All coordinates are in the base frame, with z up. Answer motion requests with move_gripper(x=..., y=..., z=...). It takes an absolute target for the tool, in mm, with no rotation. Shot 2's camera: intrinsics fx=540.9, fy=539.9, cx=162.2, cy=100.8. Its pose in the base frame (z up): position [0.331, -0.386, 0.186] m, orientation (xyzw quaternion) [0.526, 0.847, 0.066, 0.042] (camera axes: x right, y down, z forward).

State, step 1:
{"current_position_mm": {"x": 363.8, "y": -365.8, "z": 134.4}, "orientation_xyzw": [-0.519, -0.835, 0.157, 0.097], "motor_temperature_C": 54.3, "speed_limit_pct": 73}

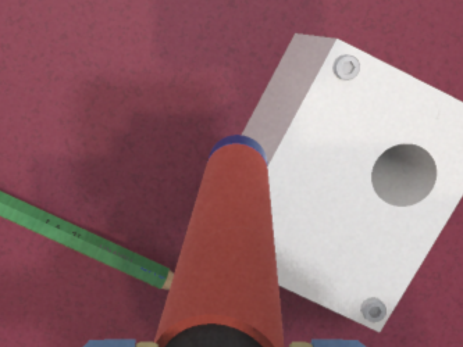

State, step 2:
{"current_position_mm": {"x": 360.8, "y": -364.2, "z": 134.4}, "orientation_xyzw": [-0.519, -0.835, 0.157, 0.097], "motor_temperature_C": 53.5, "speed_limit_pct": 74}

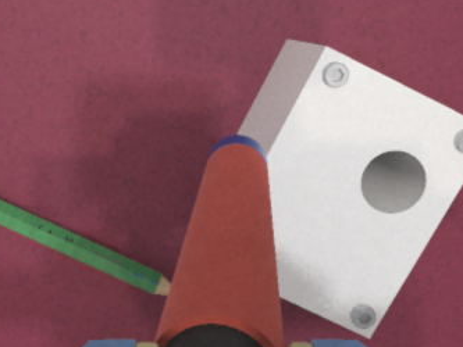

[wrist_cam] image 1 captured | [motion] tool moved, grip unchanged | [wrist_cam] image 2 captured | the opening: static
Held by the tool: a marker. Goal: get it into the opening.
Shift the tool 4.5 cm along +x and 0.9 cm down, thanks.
move_gripper(x=405.8, y=-364.2, z=125.4)
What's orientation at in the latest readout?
[-0.519, -0.835, 0.157, 0.097]
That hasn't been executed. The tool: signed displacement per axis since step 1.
{"x": -3.0, "y": 1.6, "z": 0.0}
